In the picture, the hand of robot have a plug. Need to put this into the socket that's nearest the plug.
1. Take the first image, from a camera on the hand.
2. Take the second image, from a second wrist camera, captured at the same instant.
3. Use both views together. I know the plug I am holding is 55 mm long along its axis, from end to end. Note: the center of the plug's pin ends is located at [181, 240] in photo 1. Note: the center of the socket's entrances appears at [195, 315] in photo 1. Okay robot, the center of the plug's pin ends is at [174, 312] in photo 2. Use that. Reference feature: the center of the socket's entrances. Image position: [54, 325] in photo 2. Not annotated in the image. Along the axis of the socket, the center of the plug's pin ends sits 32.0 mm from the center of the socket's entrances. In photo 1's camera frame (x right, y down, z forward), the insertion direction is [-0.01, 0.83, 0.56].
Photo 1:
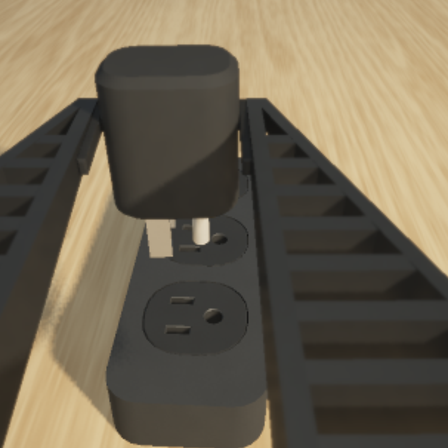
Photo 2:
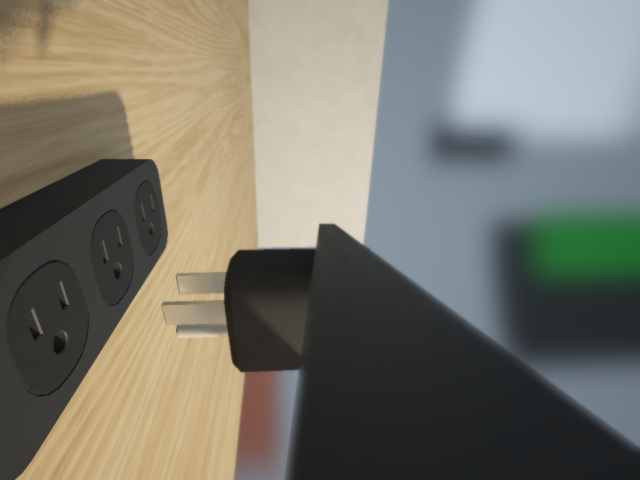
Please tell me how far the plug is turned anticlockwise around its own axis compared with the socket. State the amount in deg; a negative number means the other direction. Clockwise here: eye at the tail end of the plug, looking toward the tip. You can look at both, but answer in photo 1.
3
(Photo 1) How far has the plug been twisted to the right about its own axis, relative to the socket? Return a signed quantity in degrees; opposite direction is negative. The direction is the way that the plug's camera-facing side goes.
3
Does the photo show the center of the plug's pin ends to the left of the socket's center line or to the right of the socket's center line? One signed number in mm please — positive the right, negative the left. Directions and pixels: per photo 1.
-3.6
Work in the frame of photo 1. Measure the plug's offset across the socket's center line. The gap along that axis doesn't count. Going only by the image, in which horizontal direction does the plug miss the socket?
Leftward
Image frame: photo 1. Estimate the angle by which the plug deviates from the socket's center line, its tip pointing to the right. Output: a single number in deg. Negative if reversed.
1
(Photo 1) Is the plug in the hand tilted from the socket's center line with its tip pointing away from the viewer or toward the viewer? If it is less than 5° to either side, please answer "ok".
ok
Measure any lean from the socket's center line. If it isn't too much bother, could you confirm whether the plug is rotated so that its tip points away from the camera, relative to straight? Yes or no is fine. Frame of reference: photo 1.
Yes
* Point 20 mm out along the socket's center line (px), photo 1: [194, 269]
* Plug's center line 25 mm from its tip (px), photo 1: [175, 169]
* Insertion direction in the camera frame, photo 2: [-1.00, 0.01, -0.10]
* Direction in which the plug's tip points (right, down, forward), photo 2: [-1.00, 0.02, -0.06]
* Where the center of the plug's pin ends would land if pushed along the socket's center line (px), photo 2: [49, 316]
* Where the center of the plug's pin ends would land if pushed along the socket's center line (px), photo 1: [184, 316]
